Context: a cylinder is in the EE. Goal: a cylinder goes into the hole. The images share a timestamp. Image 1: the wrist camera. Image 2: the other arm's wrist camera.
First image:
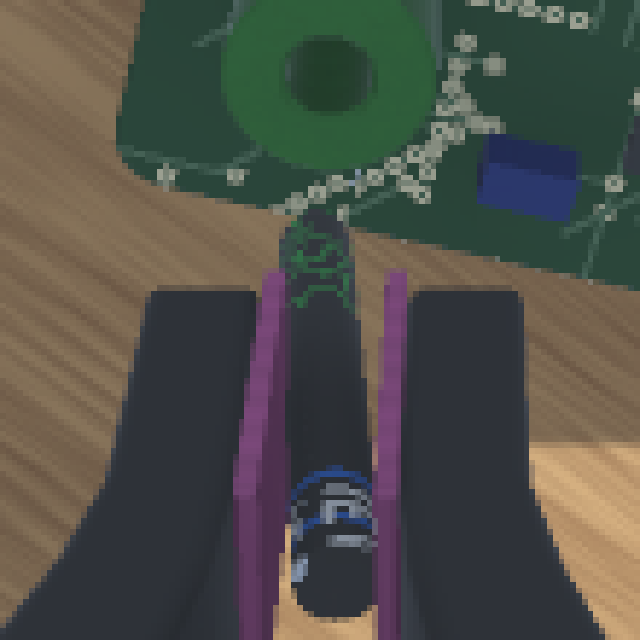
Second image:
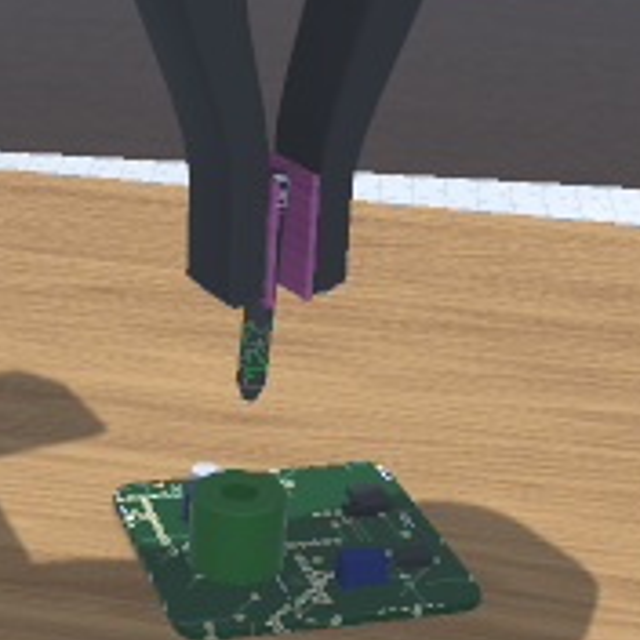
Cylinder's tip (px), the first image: (314, 223)
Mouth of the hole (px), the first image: (328, 79)
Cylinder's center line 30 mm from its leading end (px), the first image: (332, 502)
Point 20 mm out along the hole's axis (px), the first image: (310, 226)
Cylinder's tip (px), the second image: (249, 398)
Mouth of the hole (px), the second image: (239, 490)
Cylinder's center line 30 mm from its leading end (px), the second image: (269, 213)
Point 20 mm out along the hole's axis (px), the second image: (244, 377)
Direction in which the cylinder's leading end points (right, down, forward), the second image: [-0.08, 0.93, 0.35]
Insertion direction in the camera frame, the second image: [-0.02, 0.90, 0.43]
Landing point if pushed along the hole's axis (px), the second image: (244, 494)
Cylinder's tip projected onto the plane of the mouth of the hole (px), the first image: (328, 98)

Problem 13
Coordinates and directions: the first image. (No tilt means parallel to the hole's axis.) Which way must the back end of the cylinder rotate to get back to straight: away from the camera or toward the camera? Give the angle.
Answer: Away from the camera, 3°

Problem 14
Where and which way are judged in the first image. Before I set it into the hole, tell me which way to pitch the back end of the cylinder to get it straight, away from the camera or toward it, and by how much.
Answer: Away from the camera by 3°

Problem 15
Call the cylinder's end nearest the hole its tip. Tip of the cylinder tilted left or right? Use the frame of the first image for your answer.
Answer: Left

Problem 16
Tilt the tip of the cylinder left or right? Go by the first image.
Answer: Right

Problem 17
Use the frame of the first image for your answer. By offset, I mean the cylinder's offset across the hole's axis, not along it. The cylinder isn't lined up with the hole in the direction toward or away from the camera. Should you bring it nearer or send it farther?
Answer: Nearer

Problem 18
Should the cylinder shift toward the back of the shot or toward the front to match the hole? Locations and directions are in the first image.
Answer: Toward the front
